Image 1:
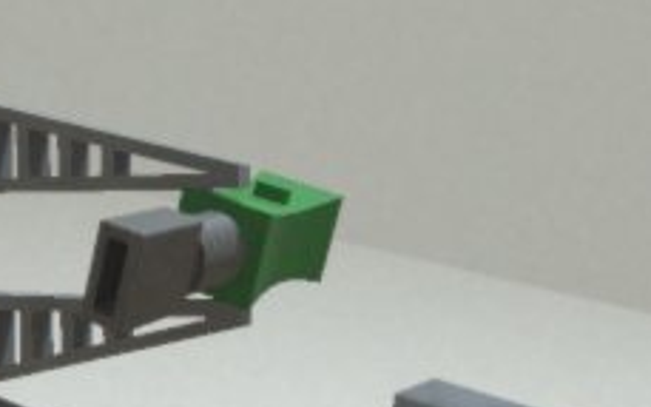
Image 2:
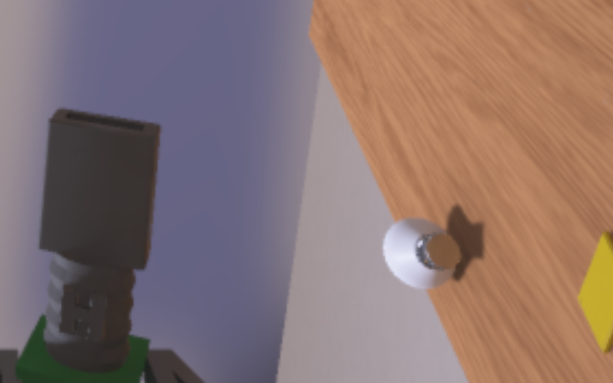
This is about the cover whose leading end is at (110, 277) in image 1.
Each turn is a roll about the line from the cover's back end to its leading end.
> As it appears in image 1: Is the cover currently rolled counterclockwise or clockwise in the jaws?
Clockwise
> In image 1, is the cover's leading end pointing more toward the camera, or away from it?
Toward
